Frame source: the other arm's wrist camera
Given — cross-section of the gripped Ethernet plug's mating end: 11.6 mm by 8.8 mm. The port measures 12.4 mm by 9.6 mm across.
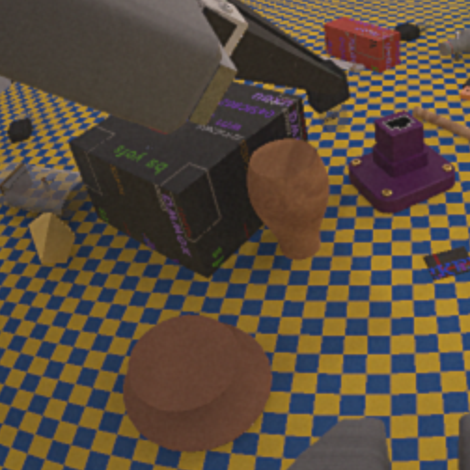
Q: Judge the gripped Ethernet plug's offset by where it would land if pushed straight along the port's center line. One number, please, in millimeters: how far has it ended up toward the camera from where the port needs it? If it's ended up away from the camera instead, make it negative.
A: +13.7 mm

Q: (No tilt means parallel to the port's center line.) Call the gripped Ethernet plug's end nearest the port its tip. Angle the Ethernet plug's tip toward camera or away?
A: toward

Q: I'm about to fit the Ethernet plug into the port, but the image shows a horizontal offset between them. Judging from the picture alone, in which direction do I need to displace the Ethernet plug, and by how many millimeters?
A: Right, 30.8 mm.

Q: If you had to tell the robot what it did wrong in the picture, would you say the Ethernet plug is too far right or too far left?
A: I'd say it's too far left.
